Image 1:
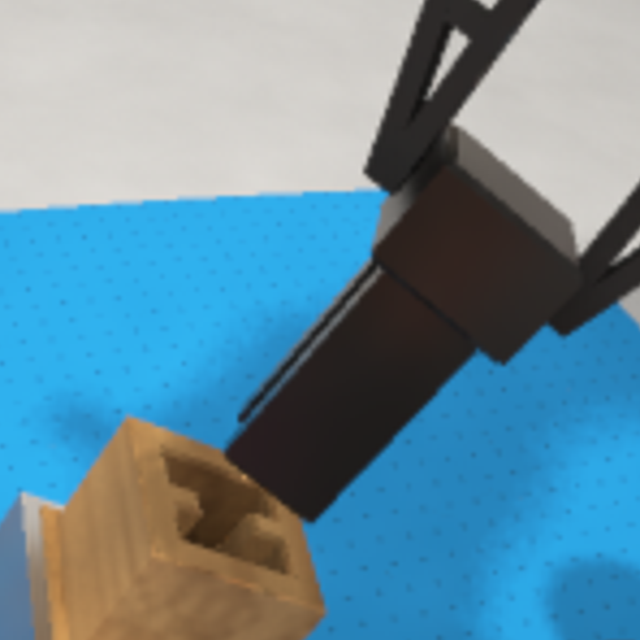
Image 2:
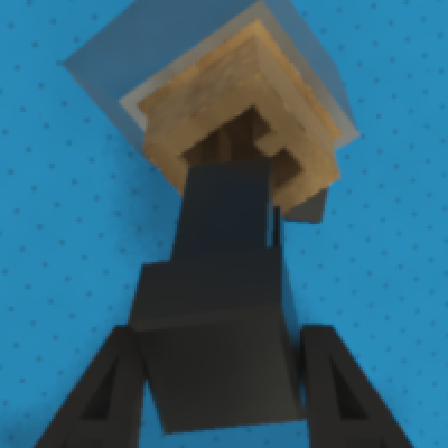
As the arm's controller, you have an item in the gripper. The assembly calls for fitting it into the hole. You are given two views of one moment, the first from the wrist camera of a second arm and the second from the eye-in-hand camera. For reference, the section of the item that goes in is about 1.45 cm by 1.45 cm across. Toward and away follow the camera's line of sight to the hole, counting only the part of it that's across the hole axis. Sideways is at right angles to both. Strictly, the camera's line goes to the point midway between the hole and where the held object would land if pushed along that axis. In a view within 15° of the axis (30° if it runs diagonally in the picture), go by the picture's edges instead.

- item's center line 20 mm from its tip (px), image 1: (369, 360)

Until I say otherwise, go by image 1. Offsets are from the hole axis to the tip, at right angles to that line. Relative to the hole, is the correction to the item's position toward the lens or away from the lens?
Toward the lens

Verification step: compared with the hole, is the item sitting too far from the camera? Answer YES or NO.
YES
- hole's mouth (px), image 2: (242, 164)
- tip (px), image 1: (271, 467)
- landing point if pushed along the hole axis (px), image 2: (236, 173)

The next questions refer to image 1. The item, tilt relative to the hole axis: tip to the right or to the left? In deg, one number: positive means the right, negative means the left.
-4

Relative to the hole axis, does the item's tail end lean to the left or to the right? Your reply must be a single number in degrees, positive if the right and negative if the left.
4

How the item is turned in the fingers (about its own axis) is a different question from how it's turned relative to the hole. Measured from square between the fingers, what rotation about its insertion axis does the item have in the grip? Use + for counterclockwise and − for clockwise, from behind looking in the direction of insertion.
12°

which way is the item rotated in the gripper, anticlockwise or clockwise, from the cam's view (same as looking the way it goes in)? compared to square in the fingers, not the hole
anticlockwise

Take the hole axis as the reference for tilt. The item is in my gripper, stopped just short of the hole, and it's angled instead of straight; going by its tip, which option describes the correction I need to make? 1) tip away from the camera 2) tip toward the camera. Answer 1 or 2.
1

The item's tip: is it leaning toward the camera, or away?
toward
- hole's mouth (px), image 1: (227, 510)

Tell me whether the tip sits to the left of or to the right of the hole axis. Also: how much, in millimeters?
right, 1 mm

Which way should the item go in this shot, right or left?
It should go left.
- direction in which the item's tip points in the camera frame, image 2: [0.06, -0.49, 0.87]
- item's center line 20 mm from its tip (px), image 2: (231, 256)
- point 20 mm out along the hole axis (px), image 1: (312, 402)
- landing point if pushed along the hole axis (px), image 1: (238, 510)
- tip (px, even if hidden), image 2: (237, 193)
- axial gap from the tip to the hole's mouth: 8 mm

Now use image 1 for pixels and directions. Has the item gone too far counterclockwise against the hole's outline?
No

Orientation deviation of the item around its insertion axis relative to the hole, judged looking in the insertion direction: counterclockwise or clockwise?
clockwise

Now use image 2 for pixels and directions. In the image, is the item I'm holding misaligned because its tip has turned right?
Yes

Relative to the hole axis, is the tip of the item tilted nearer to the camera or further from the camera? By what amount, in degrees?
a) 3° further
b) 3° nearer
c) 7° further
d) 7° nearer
b
